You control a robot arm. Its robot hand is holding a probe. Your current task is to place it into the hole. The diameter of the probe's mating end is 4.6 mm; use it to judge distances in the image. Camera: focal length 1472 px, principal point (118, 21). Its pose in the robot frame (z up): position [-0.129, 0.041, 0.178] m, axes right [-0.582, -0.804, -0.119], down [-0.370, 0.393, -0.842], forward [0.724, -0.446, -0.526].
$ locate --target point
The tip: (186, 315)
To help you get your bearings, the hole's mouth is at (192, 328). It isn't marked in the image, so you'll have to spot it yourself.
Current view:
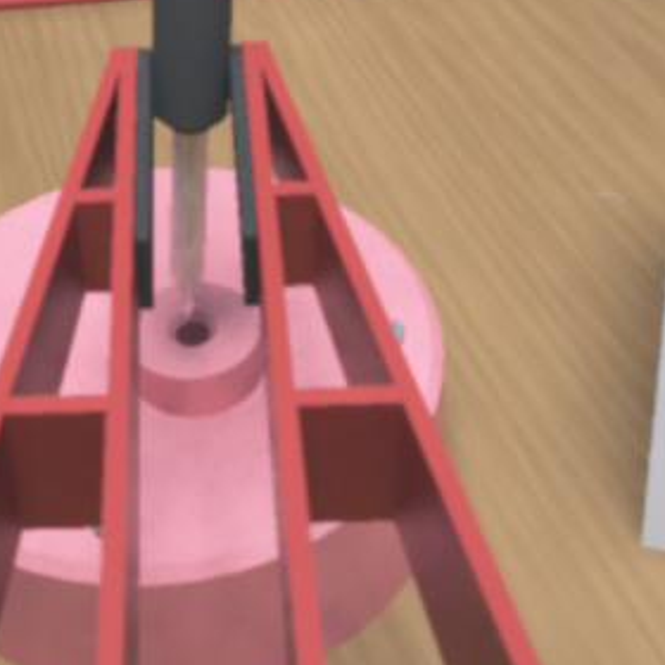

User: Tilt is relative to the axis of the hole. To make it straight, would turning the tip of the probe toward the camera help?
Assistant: No
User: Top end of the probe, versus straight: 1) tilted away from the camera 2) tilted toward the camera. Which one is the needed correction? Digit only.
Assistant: 2
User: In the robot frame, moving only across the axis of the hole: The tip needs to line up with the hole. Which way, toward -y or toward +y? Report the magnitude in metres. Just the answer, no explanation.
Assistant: 0.0041 m -y
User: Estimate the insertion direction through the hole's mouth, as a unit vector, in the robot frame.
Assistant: [0.00, 0.00, -1.00]
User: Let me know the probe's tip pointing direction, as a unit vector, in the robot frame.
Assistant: [-0.01, 0.14, -0.99]
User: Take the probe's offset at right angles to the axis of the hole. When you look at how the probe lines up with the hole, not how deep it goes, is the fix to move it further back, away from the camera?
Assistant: Yes
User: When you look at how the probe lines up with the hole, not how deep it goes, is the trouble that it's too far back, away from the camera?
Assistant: No
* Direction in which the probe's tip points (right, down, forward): [0.01, 0.89, 0.45]
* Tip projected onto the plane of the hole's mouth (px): (192, 363)
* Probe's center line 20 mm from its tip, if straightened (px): (171, 198)
